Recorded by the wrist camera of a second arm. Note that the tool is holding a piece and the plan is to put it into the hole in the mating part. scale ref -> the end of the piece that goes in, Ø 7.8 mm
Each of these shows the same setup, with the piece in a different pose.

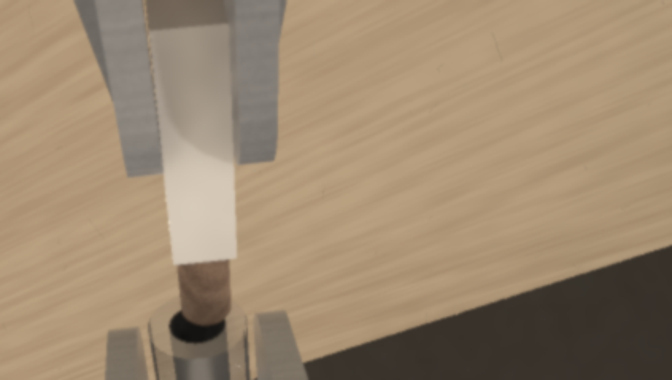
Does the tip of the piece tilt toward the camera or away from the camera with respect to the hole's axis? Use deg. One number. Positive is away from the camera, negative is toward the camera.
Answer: 4

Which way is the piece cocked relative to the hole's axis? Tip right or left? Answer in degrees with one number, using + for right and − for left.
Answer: -1

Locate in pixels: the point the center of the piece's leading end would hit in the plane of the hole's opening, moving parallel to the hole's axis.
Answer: (206,309)

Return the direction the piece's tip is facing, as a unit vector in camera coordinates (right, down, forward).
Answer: [0.04, 0.65, 0.76]

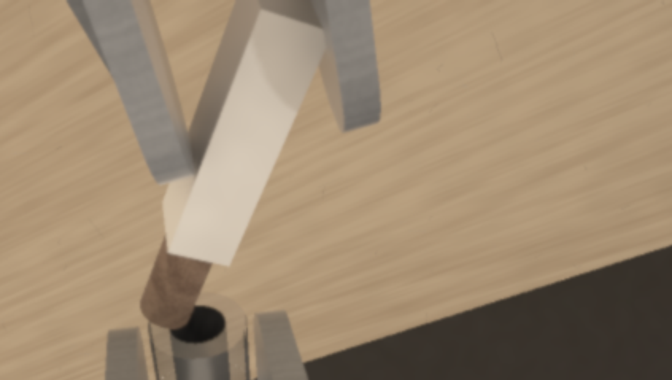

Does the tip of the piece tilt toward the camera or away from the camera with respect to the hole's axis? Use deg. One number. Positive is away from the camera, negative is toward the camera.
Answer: 0

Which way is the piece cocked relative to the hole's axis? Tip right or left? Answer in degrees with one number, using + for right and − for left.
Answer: -23

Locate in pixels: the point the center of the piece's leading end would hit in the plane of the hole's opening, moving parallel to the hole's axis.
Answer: (165,326)

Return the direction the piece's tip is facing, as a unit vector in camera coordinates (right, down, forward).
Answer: [-0.33, 0.69, 0.64]
